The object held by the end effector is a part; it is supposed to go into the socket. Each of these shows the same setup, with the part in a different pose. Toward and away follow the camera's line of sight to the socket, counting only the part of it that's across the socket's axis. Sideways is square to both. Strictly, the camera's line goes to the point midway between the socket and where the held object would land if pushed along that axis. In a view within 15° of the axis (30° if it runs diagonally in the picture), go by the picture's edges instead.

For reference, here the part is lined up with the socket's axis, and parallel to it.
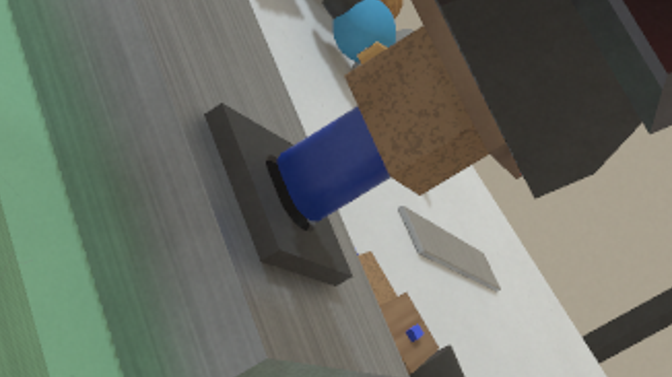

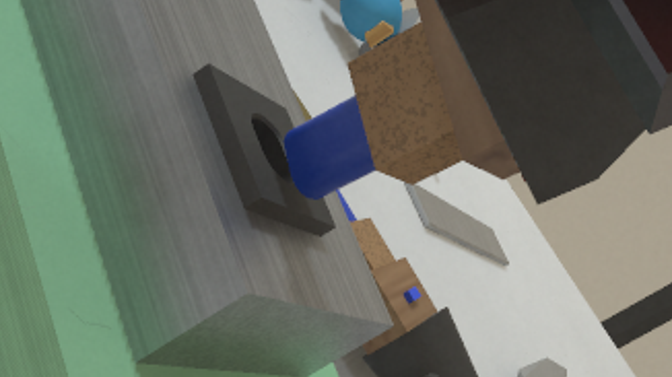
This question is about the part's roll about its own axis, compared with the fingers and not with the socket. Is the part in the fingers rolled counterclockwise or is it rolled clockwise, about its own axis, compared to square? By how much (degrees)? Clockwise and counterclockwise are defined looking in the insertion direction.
0°
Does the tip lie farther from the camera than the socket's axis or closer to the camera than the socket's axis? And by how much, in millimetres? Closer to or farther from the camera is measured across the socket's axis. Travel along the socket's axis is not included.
3.2 mm closer
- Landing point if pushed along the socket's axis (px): (286, 176)

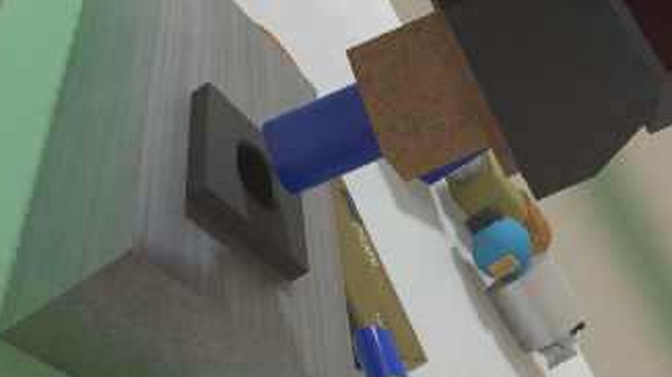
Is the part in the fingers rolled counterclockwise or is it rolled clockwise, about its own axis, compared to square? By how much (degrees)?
0°
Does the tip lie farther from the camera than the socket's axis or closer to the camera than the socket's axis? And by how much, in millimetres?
1.5 mm farther
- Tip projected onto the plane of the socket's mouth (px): (260, 171)

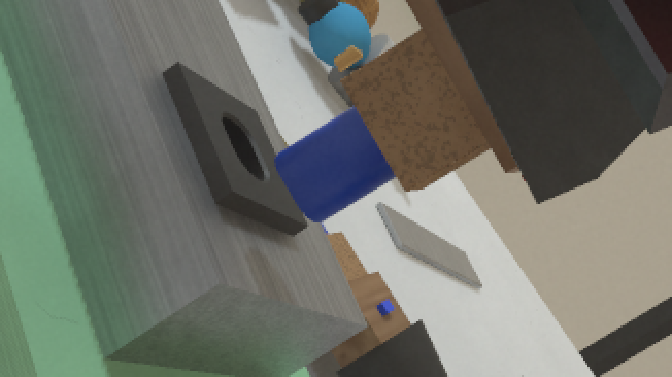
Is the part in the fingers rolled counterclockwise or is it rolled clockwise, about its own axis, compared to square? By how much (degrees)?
21° counterclockwise
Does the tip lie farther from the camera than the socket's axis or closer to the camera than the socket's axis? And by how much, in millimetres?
11.2 mm closer
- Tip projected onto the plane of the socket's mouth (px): (264, 211)

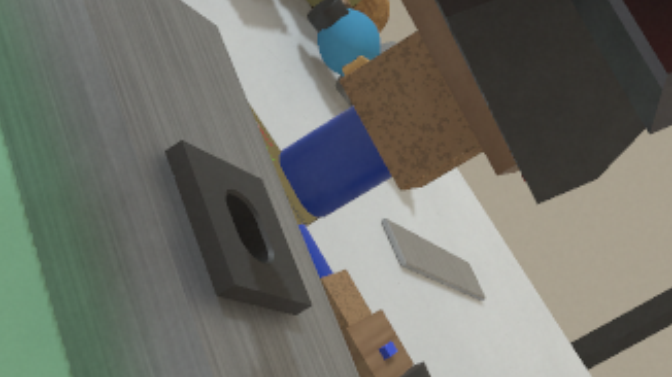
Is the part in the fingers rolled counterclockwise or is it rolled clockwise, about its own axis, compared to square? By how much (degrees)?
20° counterclockwise
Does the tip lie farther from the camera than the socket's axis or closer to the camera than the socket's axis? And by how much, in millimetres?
1.1 mm farther
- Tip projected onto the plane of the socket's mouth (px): (247, 218)

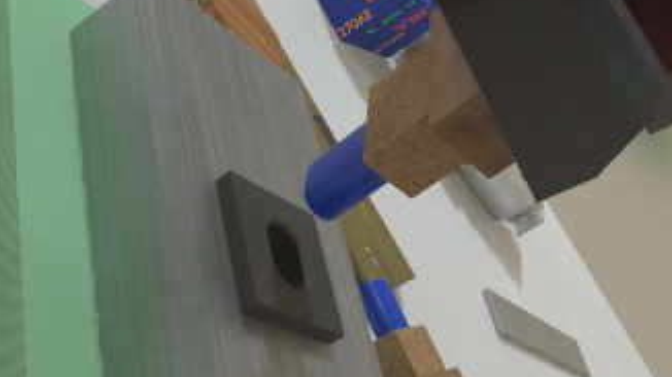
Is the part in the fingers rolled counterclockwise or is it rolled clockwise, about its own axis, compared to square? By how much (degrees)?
30° clockwise
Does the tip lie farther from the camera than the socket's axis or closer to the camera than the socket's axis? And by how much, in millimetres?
3.6 mm farther
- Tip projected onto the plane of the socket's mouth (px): (277, 220)

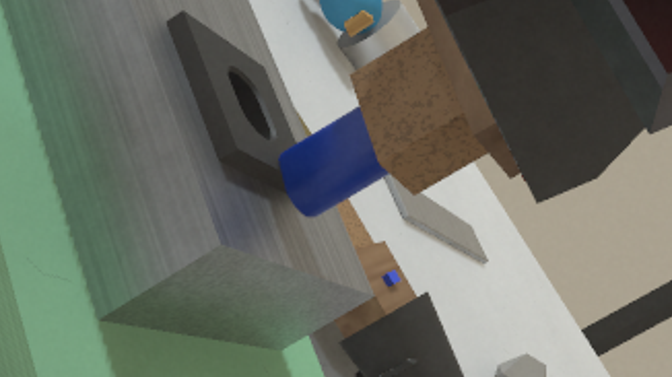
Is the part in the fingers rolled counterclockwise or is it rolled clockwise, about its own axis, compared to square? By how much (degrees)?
13° clockwise
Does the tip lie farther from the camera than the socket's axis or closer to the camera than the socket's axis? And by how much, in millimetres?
6.1 mm closer
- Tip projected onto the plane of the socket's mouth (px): (295, 187)

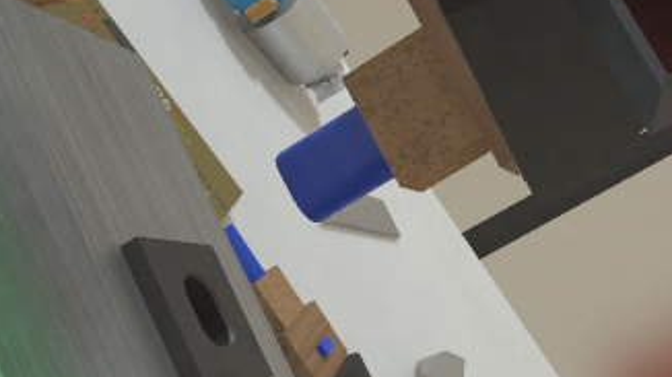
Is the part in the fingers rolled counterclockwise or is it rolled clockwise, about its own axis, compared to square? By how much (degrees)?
13° counterclockwise
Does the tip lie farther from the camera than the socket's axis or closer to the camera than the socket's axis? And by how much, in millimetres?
1.9 mm closer
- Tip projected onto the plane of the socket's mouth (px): (171, 262)
